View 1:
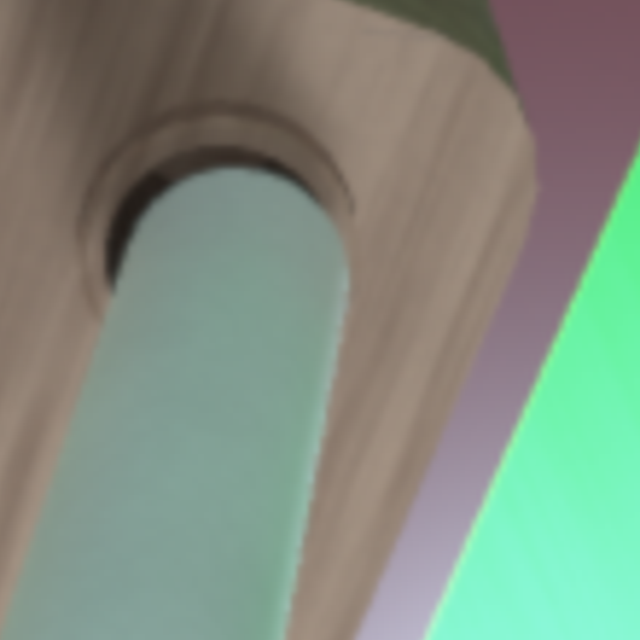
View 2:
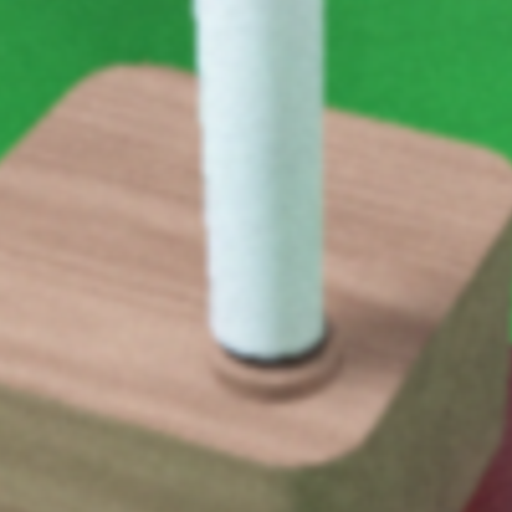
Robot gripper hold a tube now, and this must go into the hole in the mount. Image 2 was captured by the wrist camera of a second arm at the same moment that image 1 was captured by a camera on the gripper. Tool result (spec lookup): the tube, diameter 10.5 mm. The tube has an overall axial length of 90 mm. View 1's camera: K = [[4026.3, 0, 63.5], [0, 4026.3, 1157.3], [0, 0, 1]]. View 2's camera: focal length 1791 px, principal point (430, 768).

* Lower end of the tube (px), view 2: (268, 325)
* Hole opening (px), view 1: (218, 257)
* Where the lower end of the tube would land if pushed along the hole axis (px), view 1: (235, 266)
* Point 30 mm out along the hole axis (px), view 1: (240, 499)
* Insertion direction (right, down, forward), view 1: [0.00, -0.52, 0.85]
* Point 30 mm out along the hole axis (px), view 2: (261, 46)
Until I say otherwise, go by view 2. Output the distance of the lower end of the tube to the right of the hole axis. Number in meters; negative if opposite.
-0.0005
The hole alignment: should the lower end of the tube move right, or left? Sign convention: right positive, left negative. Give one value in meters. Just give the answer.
+0.0005
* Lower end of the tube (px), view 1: (236, 279)
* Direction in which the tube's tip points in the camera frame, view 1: [0.12, -0.51, 0.85]
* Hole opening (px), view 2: (274, 336)
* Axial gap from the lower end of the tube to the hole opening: 0.0018 m
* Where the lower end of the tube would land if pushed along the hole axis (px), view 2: (269, 341)
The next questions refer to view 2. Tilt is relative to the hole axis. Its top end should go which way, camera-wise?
Toward the camera.
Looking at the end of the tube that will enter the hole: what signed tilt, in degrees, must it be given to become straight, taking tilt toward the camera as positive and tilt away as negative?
-7°
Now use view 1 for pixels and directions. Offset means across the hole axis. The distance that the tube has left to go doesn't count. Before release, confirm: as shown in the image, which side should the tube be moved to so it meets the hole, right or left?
Left
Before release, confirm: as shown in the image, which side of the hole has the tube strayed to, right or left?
Right
